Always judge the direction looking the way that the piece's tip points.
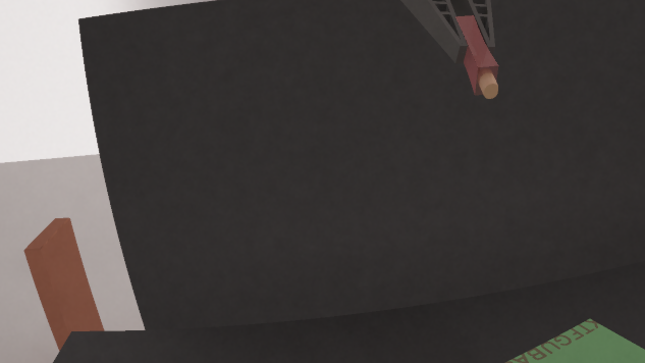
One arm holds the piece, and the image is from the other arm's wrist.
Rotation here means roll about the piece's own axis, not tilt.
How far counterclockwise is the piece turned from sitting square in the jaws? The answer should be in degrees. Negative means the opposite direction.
-8
